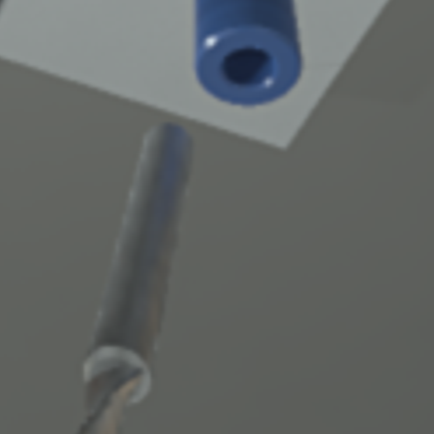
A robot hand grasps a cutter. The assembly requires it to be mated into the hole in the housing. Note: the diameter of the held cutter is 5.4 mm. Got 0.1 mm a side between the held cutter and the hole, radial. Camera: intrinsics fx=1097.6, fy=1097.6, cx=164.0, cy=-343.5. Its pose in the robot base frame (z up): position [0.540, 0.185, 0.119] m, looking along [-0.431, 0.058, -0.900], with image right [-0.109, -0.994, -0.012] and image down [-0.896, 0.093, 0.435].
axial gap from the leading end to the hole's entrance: 3.1 mm

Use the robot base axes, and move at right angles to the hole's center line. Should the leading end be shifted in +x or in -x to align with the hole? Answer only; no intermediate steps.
+x
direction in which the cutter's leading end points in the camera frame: [0.14, -0.18, 0.97]
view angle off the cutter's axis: 35 degrees

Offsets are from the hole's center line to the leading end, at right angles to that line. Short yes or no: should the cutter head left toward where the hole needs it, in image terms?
No

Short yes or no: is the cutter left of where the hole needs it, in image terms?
Yes
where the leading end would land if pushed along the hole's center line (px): (170, 119)

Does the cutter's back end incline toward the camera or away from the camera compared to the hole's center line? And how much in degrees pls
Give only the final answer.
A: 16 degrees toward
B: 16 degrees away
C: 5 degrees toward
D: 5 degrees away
A

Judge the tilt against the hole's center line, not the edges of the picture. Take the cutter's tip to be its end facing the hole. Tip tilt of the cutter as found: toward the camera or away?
As found, the tip is tilted 16° away from the camera.

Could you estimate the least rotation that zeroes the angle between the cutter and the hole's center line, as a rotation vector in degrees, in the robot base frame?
[6, -16, 0]
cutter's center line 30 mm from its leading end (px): (117, 374)
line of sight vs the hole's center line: 46 degrees

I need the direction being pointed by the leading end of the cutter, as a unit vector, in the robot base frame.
[-0.28, -0.10, -0.96]
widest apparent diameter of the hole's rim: 53 px
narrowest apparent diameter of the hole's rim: 39 px

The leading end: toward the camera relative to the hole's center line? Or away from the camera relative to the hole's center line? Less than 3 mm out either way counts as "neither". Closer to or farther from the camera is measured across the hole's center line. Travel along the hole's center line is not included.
away

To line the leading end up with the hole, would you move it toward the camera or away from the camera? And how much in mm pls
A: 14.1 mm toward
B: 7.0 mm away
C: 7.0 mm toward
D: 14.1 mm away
C
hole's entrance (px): (248, 69)

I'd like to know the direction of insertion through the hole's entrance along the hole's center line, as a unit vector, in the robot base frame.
[0.00, 0.00, -1.00]
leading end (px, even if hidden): (170, 143)

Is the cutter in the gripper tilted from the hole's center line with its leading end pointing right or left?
right

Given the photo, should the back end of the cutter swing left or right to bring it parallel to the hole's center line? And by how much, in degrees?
right, 7 degrees
